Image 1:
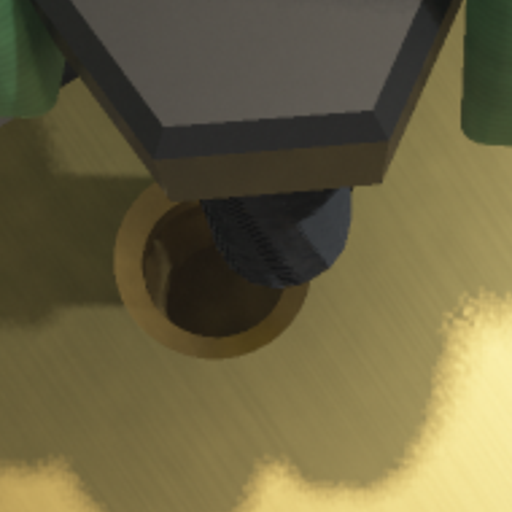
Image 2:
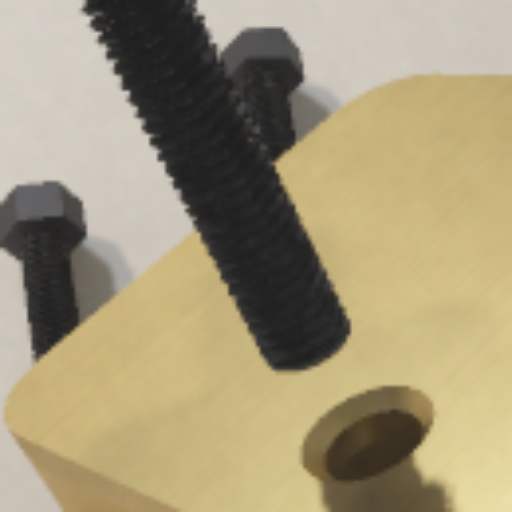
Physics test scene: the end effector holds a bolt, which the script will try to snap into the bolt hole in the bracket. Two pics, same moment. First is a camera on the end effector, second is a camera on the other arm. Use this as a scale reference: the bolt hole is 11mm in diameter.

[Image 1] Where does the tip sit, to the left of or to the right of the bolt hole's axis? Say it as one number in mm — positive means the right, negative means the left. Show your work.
Tip at (279, 219), bolt hole at (213, 262)
Gap along the axis ≈ 9.5 mm
Pushed straight in, it lands at (282, 243)
Its miss has a component of 68.5 px to the right
Scale that way ≈ 13.36 px/mm
Offset = 68.5 / 13.36 = 5.1 mm
So: 5.1
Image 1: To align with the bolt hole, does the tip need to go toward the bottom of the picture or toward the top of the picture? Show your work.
Tip at (279, 219), bolt hole at (213, 262)
Gap along the axis ≈ 9.5 mm
Pushed straight in, it lands at (282, 243)
Its miss has a component of 20.6 px toward the top of the picture
Scale that way ≈ 13.14 px/mm
Offset = 20.6 / 13.14 = 1.6 mm
So: down
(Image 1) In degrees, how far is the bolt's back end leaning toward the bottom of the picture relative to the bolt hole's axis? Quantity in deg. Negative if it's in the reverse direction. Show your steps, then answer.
Tip at (279, 219)
30 mm back along its center line: (268, 116)
If it were straight, that would be at (268, 116)
The difference has a component of 0.0 px toward the top of the picture
At about 18.63 px/mm, that's 0.0 / 18.63 = 0.0 mm
Its back end leans asin(0.0 / 30) = 0° that way
So: 0
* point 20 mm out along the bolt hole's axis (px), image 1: (195, 212)
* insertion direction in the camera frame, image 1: [-0.13, 0.01, 0.99]
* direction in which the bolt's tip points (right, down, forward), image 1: [-0.13, 0.01, 0.99]
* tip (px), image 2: (308, 344)
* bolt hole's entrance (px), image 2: (366, 432)
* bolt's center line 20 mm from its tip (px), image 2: (228, 183)
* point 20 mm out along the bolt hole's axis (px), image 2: (290, 279)
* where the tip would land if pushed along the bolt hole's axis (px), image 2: (343, 412)
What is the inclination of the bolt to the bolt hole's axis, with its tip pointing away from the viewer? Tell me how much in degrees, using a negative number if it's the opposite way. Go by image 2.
0
